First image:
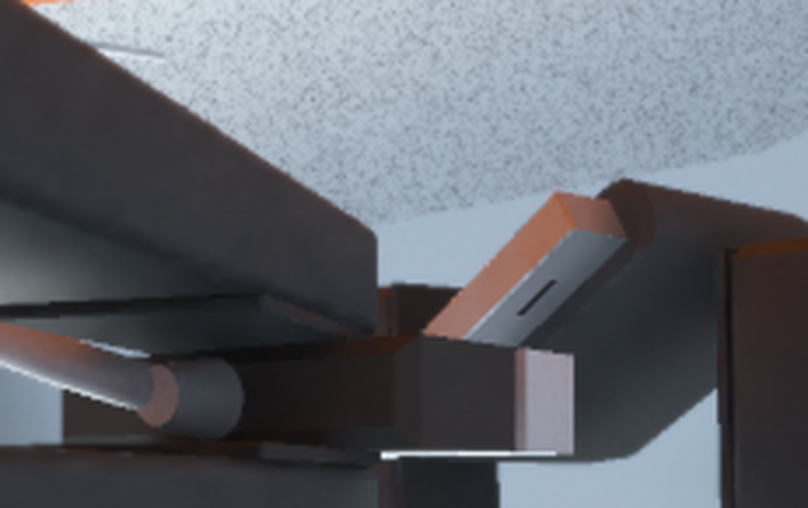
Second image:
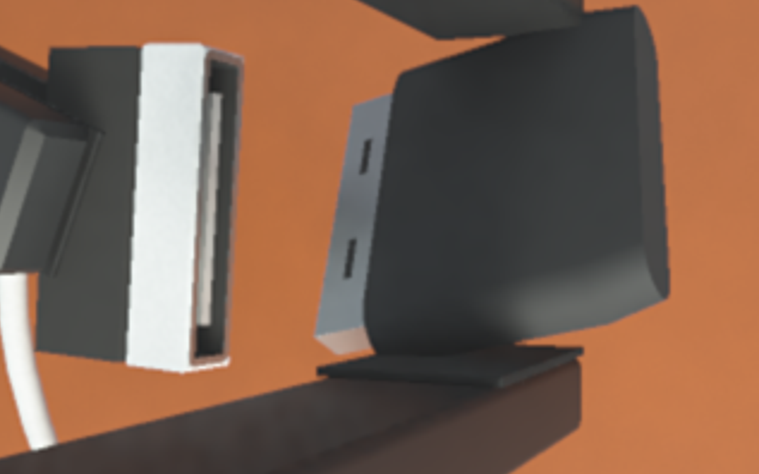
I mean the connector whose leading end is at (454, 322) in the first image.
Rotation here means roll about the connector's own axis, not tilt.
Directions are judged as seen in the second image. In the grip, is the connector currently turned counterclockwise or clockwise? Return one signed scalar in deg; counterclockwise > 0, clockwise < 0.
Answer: -31
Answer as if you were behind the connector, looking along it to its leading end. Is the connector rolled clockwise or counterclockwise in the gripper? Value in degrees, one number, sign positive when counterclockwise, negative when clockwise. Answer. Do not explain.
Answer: -31
